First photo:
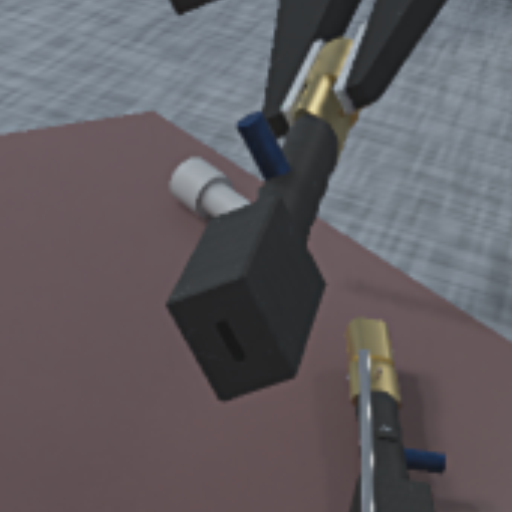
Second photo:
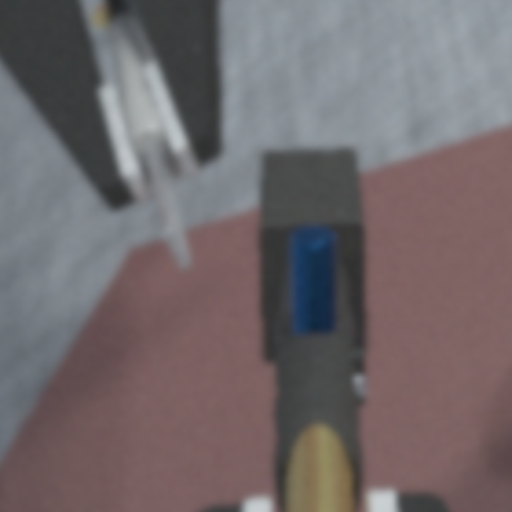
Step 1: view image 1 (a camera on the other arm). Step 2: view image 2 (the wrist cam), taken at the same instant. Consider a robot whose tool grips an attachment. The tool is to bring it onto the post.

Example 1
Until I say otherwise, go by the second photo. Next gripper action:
Tilt the attachment's tail end 9 degrees right, pivoting on its leading end. Roll it 24 degrees counterclockwise, as seen from its tail end. Move the attachment 15.0 mm left and 1.5 mm away from the camera. Then push it straight on.
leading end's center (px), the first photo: x=230, y=341
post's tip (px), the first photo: x=364, y=368
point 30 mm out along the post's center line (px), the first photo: x=360, y=228
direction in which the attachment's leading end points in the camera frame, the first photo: [-0.11, 0.30, -0.95]
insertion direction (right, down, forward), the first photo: [0.05, 0.30, -0.95]
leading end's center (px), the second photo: x=310, y=209
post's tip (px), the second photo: x=177, y=250
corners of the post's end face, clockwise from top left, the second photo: x=163, y=233, x=172, y=228, x=192, y=266, x=183, y=271
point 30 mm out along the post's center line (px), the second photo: x=204, y=367
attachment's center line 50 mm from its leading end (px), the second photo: x=318, y=478
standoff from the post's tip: 7.0 mm
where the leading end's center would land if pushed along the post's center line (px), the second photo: x=300, y=188
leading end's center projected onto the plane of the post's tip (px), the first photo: x=225, y=378

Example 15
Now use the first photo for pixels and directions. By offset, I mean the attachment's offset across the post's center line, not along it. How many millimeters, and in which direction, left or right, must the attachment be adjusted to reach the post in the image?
14.9 mm, right
